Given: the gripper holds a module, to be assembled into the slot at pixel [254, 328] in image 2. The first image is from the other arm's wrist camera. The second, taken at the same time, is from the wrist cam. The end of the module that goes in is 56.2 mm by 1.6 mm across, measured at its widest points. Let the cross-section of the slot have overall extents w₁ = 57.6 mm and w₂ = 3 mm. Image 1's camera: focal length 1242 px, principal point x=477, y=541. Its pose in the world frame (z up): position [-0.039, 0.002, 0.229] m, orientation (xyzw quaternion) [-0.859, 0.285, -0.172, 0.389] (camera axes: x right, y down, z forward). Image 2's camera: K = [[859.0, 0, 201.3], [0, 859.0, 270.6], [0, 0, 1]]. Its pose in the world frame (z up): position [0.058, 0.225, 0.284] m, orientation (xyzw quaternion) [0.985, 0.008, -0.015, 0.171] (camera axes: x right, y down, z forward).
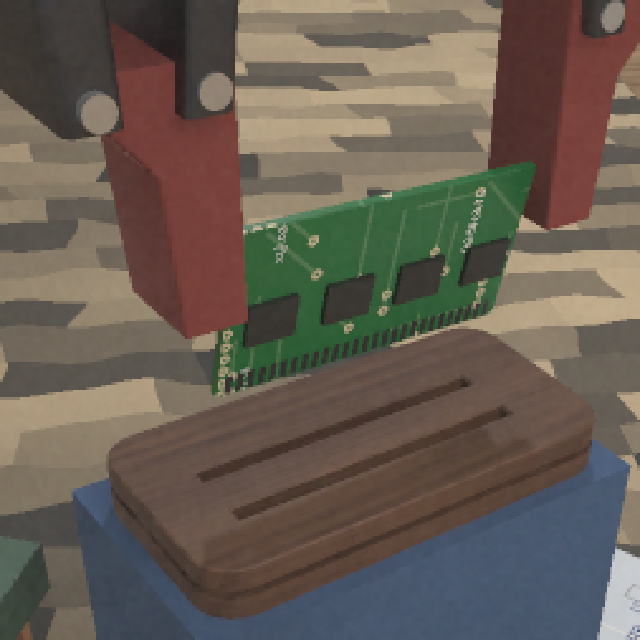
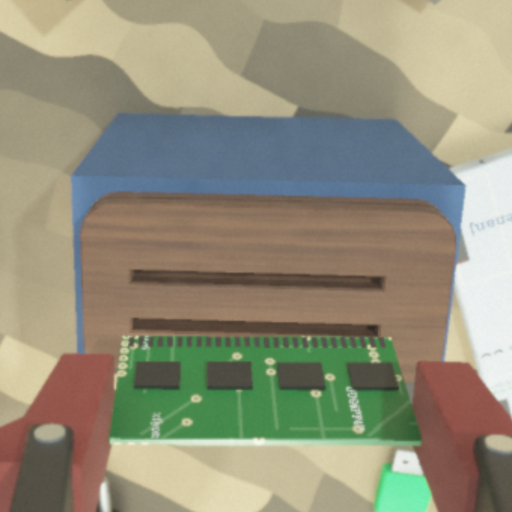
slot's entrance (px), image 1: x=379, y=457
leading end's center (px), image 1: x=360, y=350
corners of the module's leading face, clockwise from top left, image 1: x=215, y=391, x=482, y=309, x=487, y=315, x=220, y=397
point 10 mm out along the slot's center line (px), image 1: x=380, y=410
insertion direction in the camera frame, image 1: [-0.07, 0.77, 0.64]
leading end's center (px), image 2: x=256, y=338
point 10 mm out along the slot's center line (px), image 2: x=255, y=346
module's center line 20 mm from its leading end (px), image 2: x=262, y=401
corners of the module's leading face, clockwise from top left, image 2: x=126, y=335, x=386, y=336, x=385, y=342, x=126, y=341
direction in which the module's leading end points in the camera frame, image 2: [0.00, -0.53, 0.85]
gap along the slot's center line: 19 mm
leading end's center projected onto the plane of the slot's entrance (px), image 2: x=254, y=305
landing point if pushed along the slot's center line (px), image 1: x=359, y=442
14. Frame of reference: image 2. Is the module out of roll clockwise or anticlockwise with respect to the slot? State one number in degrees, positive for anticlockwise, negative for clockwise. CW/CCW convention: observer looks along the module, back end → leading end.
0
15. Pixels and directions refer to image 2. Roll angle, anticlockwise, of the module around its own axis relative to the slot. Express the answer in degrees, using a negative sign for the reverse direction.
0
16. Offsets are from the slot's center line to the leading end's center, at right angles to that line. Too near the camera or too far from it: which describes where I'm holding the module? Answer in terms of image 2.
Too near the camera.
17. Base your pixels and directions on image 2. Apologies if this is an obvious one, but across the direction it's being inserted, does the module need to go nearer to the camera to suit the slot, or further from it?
further
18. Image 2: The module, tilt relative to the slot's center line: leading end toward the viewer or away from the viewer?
toward
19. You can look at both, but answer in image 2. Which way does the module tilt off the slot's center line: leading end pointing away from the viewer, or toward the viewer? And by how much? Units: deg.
toward, 12 degrees
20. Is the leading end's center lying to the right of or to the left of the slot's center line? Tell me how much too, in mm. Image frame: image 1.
left, 4 mm
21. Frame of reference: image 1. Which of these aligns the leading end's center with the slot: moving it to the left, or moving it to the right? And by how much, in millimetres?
right, 4 mm
